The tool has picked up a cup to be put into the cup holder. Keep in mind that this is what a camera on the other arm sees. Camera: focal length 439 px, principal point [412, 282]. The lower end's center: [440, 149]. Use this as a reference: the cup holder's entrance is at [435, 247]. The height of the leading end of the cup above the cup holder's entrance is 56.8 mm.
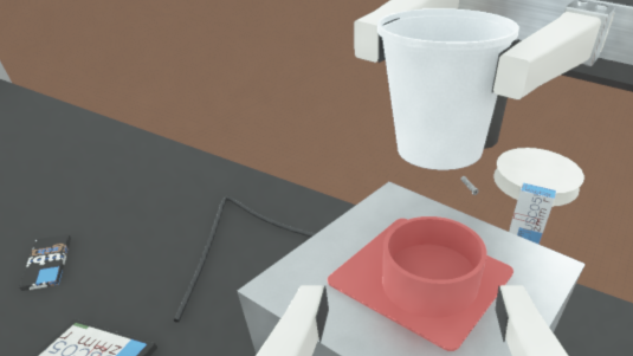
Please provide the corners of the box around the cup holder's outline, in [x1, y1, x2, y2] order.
[388, 219, 481, 279]
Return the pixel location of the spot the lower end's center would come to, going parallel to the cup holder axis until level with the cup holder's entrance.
[427, 255]
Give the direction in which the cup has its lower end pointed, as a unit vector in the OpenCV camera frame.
[-0.01, 0.74, 0.68]
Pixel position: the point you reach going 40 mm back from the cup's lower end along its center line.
[446, 39]
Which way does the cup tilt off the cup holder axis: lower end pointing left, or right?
Right
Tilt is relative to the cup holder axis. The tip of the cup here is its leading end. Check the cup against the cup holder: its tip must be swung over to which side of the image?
Left
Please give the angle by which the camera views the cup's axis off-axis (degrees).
64°
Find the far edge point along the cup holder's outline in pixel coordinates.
[438, 219]
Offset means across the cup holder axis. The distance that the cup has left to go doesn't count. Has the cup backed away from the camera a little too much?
No
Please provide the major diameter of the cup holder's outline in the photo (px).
94 px
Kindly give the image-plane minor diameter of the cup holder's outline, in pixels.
60 px
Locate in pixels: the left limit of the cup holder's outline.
[388, 241]
